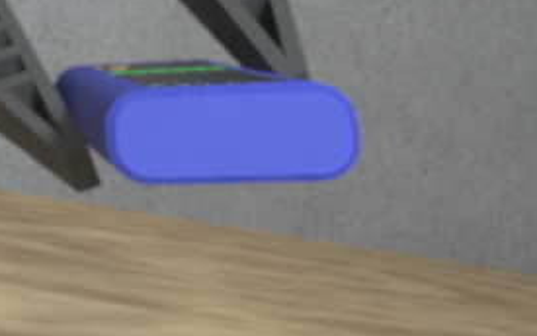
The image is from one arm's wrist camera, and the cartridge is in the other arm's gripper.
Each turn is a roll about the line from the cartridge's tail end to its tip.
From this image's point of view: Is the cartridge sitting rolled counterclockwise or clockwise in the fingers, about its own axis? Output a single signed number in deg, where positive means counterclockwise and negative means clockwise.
-19
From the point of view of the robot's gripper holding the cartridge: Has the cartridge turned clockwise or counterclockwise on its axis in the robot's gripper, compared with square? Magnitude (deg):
counterclockwise, 19°
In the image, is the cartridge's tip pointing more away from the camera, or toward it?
toward
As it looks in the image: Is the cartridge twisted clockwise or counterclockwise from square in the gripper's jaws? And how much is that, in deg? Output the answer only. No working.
clockwise, 19°
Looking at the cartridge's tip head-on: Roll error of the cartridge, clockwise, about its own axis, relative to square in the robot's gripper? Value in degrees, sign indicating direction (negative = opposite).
19
